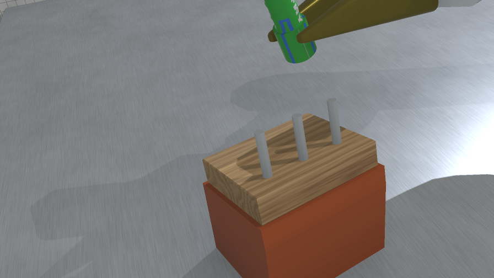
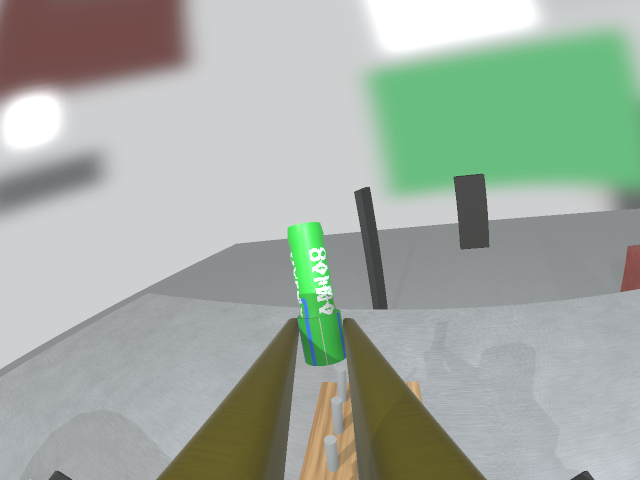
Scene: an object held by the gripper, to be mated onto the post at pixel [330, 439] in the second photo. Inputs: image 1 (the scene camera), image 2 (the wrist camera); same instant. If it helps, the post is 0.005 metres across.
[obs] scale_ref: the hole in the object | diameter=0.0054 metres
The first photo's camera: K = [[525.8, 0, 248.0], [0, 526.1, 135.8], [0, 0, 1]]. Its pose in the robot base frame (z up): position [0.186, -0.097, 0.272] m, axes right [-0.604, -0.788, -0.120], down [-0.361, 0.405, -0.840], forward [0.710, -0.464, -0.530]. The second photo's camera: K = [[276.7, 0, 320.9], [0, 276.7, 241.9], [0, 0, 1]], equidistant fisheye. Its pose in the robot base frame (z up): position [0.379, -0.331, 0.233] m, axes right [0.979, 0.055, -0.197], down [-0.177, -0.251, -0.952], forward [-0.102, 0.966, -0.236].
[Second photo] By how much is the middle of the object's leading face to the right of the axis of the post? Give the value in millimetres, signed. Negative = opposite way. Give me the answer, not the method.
1.2
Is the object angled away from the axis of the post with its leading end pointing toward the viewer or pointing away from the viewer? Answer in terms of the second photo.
Toward
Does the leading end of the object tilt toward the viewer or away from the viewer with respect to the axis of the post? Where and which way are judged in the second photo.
Toward
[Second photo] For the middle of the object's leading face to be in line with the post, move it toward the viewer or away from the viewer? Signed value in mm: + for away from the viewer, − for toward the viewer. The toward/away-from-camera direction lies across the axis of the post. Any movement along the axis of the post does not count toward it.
-15.6
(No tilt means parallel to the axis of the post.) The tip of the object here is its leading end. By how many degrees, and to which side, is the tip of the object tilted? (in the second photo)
5° to the right
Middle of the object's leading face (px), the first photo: (300, 52)
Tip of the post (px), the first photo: (331, 100)
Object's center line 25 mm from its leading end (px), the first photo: (283, 9)
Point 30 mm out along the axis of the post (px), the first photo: (324, 44)
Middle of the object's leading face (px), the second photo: (326, 358)
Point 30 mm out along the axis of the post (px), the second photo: (325, 390)
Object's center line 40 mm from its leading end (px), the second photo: (308, 252)
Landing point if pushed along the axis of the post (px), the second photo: (330, 411)
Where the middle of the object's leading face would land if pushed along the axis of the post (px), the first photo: (309, 111)
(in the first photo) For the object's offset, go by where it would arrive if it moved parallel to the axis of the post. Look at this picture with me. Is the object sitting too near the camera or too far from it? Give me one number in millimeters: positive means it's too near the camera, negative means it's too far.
+10.3 mm
